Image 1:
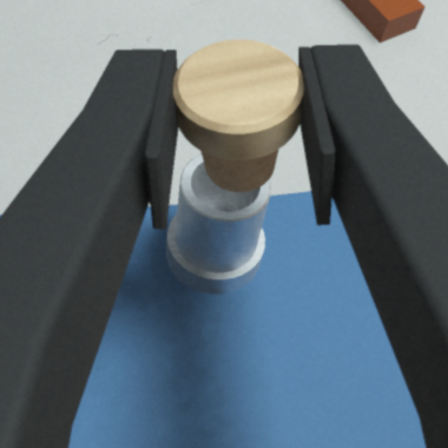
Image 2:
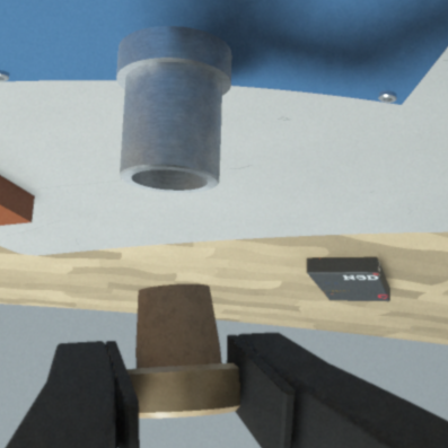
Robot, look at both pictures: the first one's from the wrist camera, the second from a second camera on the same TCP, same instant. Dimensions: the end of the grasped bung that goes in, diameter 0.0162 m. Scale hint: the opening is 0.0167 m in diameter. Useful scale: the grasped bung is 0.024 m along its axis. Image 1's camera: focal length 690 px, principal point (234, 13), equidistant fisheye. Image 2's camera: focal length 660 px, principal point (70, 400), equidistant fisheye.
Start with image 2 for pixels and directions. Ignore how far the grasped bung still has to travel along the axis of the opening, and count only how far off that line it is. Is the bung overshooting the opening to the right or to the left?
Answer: right

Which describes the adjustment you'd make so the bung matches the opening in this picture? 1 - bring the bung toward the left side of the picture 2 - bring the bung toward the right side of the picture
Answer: 1

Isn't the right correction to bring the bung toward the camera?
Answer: No

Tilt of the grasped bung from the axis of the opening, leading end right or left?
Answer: left

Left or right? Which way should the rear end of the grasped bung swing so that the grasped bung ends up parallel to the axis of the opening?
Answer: left
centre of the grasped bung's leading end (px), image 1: (240, 164)
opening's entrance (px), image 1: (225, 183)
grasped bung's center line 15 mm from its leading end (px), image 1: (238, 113)
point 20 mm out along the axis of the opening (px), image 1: (235, 126)
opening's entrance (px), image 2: (169, 180)
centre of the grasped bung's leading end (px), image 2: (173, 288)
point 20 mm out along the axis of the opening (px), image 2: (164, 270)
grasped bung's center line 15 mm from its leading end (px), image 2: (179, 367)
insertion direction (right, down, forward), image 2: [0.07, -0.99, -0.07]
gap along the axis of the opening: 25.5 mm
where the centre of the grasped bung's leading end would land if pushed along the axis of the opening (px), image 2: (181, 161)
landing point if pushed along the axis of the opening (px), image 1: (226, 235)
